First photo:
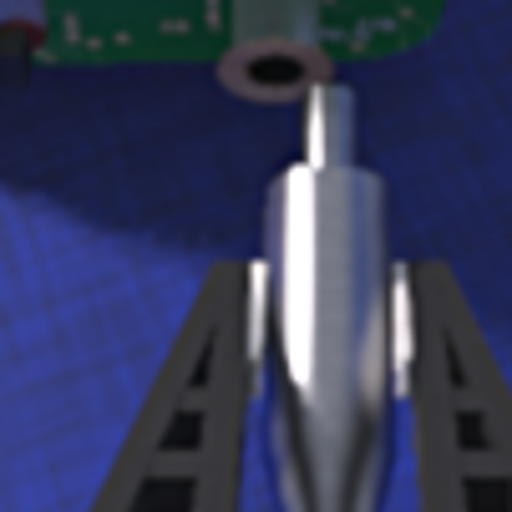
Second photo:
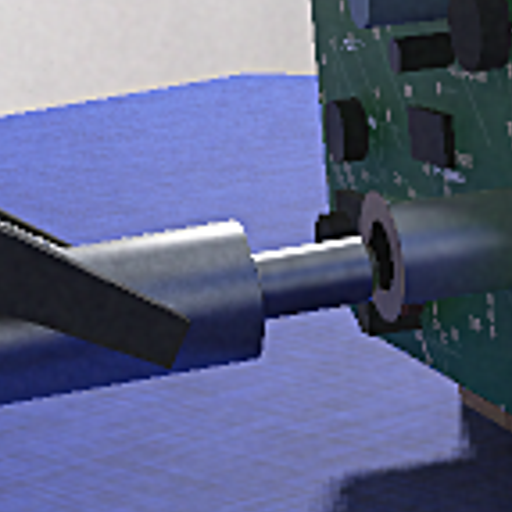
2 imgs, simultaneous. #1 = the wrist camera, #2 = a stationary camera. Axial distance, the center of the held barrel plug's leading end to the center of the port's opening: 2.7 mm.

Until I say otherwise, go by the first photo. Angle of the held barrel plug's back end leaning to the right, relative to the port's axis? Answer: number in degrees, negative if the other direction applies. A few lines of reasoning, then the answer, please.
Tip at (329, 92)
30 mm back along its center line: (329, 395)
If it were straight, that would be at (333, 391)
The difference has a component of 3.9 px to the left
At about 11.59 px/mm, that's 3.9 / 11.59 = 0.3 mm
Its back end leans asin(0.3 / 30) = 1° that way, so its tip points to the right
So: -1
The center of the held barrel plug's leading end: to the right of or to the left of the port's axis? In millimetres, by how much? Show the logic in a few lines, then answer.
Tip at (329, 92), port at (275, 70)
Gap along the axis ≈ 2.7 mm
Pushed straight in, it lands at (329, 69)
Its miss has a component of 53.5 px to the right
Scale that way ≈ 10.15 px/mm
Offset = 53.5 / 10.15 = 5.3 mm
So: 5.3 mm right
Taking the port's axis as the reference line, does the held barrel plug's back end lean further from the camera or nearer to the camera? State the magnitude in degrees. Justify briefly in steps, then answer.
Tip at (329, 92)
30 mm back along its center line: (329, 395)
If it were straight, that would be at (333, 391)
The difference has a component of 4.4 px further from the camera
At about 4.61 px/mm, that's 4.4 / 4.61 = 1.0 mm
Its back end leans asin(1.0 / 30) = 2° that way, so its tip points nearer to the camera
So: 2 degrees further
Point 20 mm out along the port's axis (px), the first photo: (273, 257)
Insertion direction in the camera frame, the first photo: [-0.01, -0.77, 0.64]
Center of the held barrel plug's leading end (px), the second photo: (371, 267)
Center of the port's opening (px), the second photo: (381, 256)
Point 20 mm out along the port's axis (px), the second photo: (154, 288)
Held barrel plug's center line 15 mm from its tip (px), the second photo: (197, 298)
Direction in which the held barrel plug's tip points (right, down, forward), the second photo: [0.96, -0.16, 0.21]
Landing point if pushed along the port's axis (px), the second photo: (401, 263)
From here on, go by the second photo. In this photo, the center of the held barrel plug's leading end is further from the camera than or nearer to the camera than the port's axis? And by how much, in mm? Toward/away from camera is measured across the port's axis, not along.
5.2 mm nearer
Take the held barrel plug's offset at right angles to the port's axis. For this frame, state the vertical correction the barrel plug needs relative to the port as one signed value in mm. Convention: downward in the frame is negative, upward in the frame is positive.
+0.8 mm
